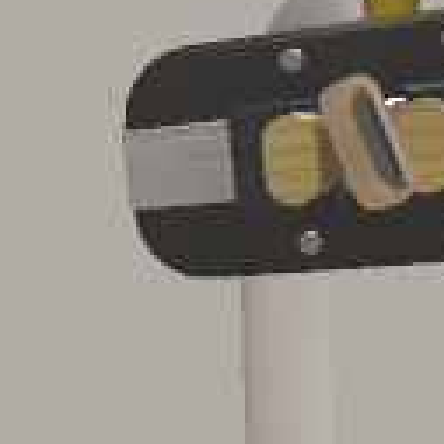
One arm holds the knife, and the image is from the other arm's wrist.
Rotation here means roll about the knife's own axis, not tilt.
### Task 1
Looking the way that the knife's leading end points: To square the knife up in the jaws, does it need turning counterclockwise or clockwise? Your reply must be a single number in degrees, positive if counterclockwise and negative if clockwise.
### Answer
16
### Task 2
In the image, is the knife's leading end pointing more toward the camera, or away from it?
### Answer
toward
